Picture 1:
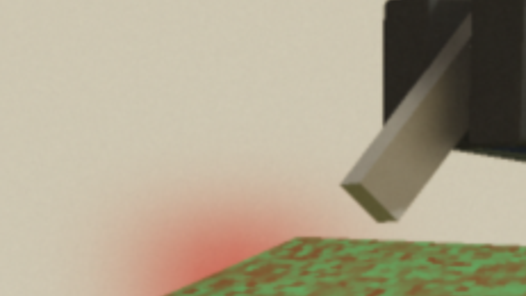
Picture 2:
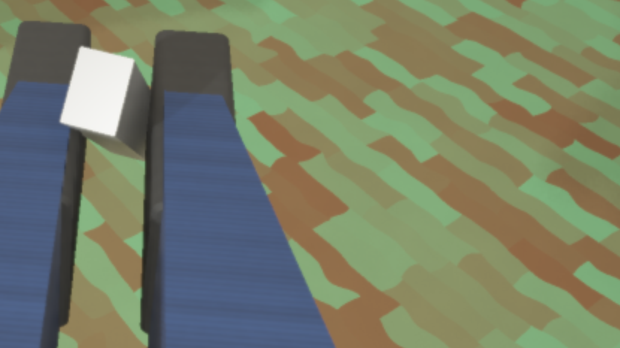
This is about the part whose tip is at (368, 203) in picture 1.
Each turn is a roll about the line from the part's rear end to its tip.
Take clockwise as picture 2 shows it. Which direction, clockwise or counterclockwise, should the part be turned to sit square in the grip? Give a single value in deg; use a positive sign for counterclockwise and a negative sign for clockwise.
11

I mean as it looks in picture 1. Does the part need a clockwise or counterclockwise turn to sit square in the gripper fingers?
Clockwise

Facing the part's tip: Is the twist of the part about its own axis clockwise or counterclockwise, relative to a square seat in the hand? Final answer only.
Counterclockwise

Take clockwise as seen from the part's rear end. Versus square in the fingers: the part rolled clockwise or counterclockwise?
Clockwise
